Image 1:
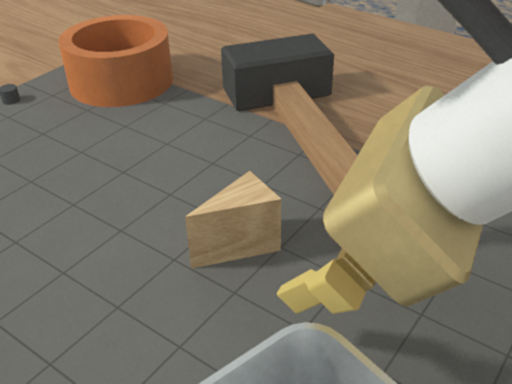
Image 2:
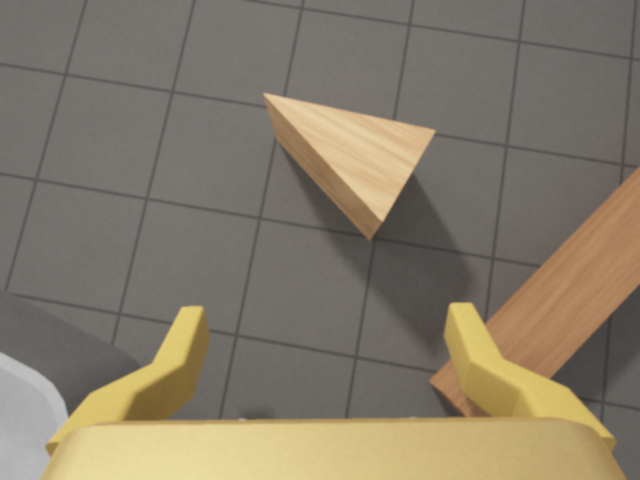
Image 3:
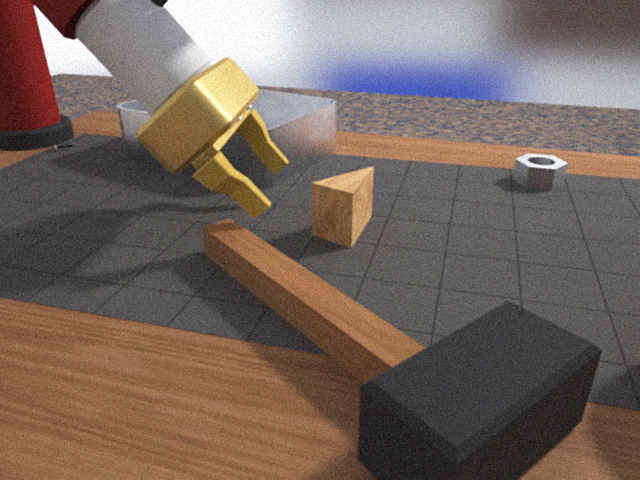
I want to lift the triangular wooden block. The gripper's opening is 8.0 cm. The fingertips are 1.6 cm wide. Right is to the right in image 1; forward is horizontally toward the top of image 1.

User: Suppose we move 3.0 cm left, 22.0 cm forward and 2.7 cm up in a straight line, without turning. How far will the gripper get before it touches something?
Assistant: About 6.3 cm
